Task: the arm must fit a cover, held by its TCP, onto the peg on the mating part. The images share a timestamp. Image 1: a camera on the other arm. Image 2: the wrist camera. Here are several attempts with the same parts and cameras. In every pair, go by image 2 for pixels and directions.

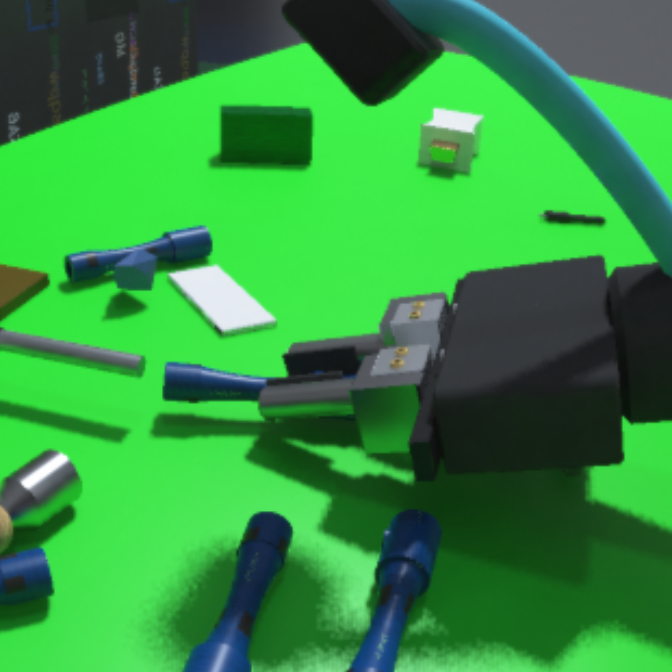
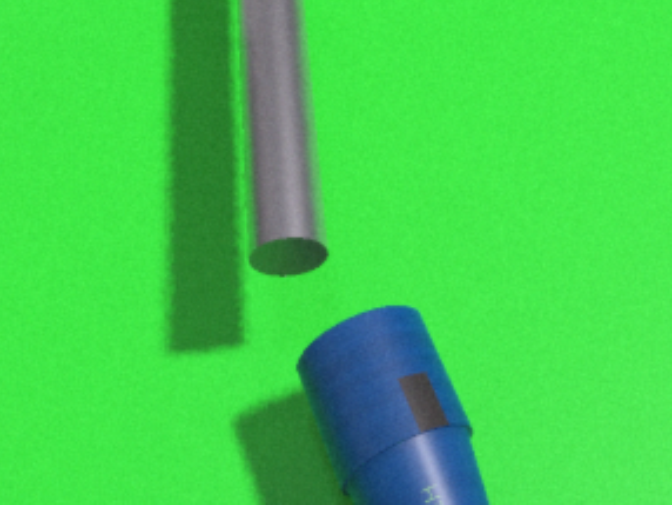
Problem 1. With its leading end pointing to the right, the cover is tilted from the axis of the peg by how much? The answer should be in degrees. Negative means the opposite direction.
-16

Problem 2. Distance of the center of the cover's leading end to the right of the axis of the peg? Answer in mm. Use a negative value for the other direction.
6.3

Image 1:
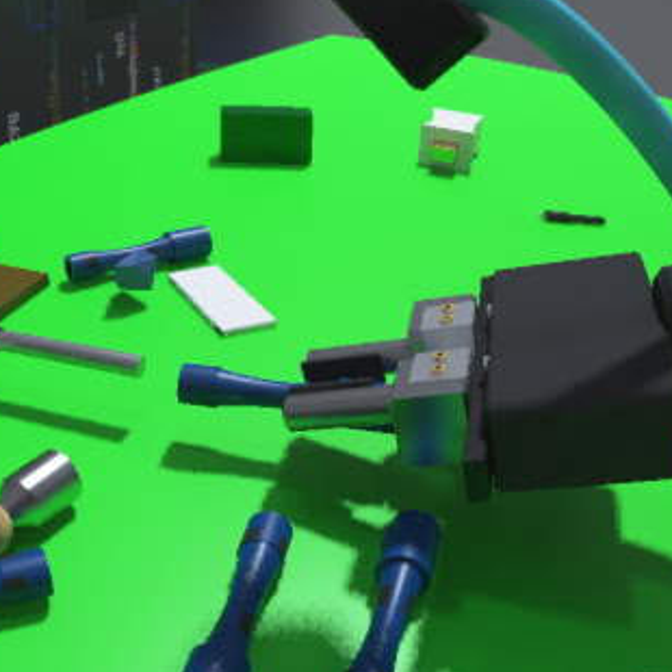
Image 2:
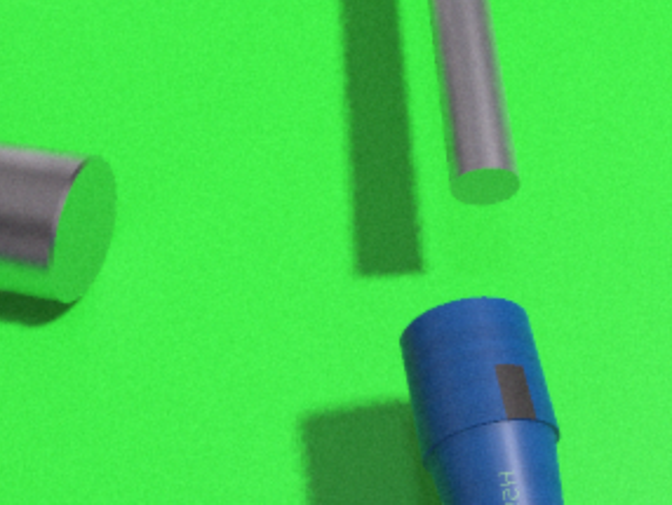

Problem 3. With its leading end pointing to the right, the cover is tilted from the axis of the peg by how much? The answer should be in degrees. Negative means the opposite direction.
-6

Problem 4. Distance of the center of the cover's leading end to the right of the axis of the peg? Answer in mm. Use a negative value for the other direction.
-4.4

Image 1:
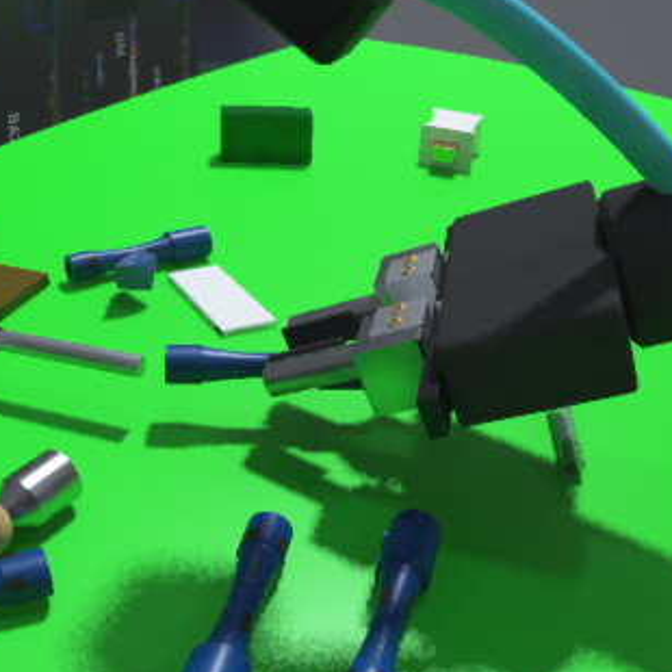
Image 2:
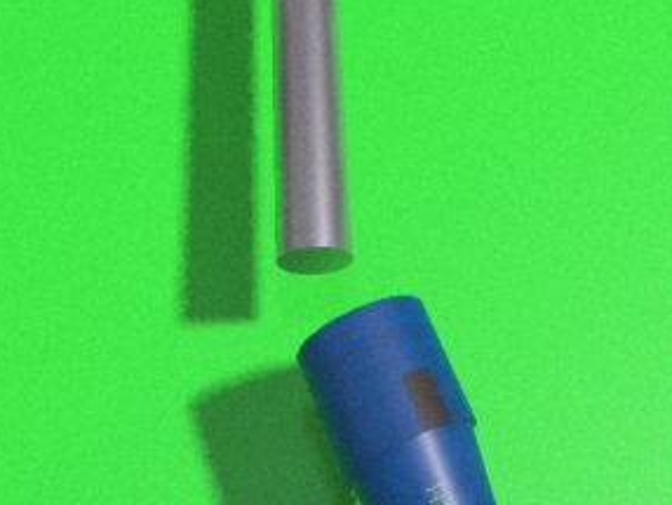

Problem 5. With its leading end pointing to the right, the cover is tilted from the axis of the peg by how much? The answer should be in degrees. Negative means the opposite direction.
-19

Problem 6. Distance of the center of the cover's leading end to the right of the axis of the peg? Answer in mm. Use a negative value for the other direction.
4.2

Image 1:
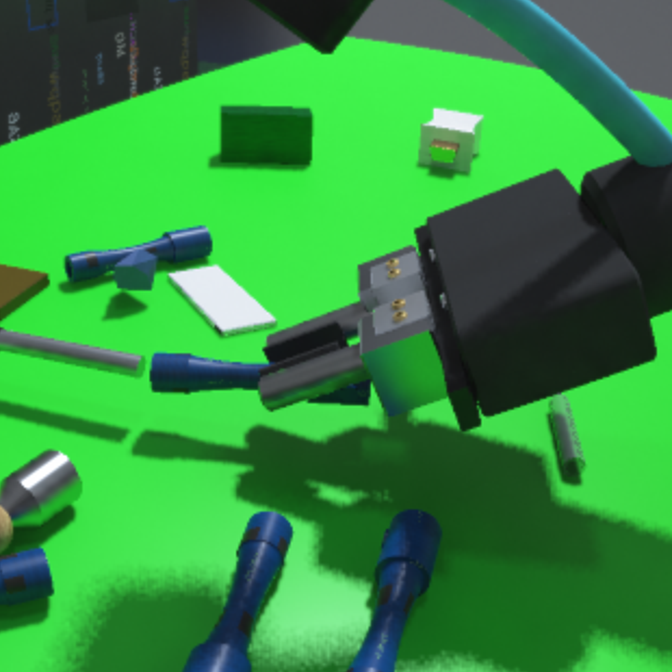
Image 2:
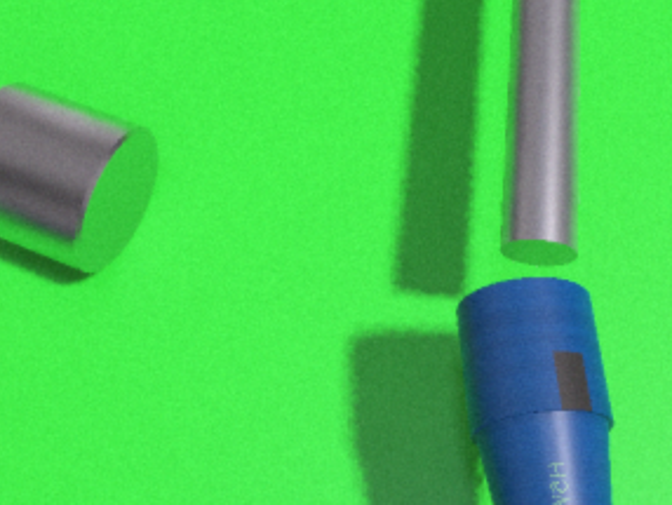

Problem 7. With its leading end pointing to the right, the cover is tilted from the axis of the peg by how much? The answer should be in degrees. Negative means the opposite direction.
-10

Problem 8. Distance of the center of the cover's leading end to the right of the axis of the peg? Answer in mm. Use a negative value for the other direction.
-1.5
